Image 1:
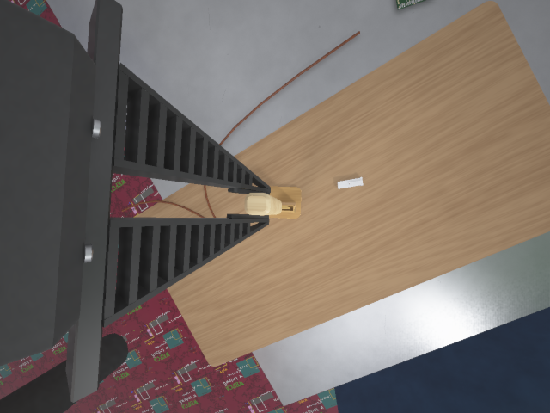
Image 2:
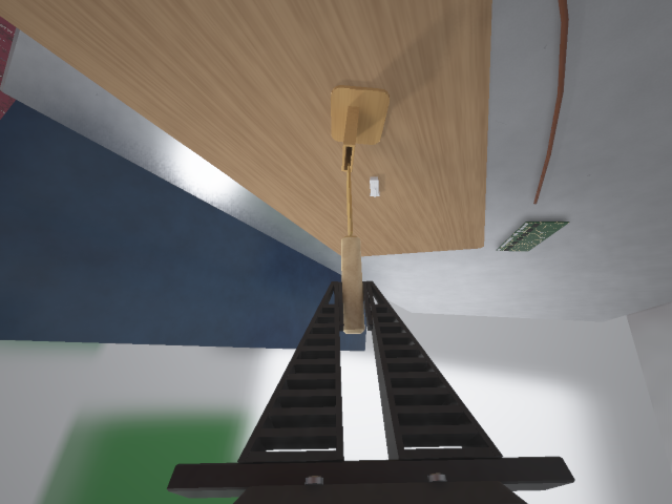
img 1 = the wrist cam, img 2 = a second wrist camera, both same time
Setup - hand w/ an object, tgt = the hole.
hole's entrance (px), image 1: (282, 208)
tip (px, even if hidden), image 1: (281, 208)
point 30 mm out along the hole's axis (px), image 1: (279, 211)
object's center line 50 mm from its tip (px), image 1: (274, 207)
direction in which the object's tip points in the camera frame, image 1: [0.15, 0.03, 0.99]
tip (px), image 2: (348, 169)
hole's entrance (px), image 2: (348, 159)
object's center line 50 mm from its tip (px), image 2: (350, 232)
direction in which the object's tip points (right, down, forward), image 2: [-0.01, -0.94, 0.34]
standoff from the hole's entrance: 9.4 mm
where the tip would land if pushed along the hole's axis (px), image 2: (349, 159)
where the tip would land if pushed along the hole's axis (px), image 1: (282, 207)
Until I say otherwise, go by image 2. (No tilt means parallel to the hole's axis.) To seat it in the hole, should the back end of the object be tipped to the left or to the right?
left
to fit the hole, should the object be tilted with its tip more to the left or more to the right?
right
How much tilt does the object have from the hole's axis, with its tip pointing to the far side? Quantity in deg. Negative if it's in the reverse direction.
0.7
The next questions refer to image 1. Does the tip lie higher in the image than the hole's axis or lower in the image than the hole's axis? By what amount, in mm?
higher, 0.9 mm
